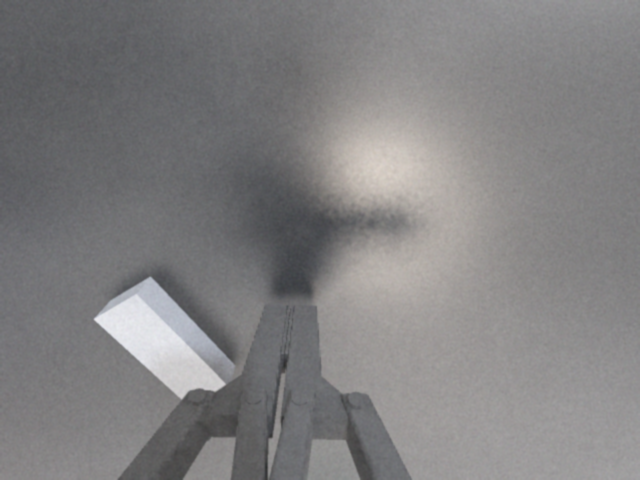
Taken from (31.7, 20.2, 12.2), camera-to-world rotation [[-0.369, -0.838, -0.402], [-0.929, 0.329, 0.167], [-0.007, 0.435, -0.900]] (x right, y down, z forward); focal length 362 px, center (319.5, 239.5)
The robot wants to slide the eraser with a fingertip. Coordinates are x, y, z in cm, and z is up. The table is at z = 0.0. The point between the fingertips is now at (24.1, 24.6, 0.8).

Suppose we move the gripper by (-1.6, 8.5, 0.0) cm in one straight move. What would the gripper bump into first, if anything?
The eraser

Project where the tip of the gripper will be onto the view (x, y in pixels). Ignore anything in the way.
(131, 397)
